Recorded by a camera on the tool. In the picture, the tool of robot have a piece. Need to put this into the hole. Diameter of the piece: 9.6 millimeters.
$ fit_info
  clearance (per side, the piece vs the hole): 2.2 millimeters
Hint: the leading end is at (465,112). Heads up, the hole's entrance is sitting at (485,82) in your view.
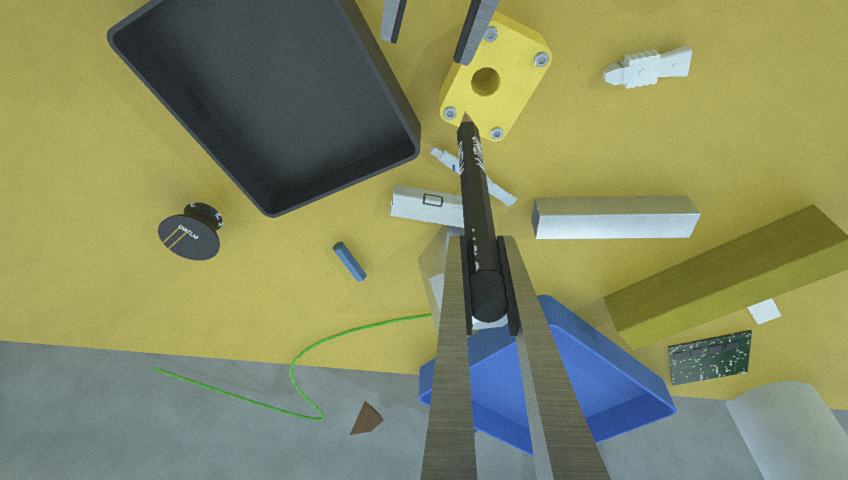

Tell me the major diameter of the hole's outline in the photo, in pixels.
30

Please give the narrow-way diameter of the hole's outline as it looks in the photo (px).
28

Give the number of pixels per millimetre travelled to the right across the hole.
2.1

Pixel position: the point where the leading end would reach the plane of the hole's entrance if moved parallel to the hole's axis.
(463,97)

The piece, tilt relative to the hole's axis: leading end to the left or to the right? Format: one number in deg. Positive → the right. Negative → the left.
0

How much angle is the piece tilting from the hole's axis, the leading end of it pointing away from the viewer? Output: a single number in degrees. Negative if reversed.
0

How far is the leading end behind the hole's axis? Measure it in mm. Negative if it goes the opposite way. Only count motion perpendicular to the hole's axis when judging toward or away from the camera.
5.2

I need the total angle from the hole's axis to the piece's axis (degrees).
0
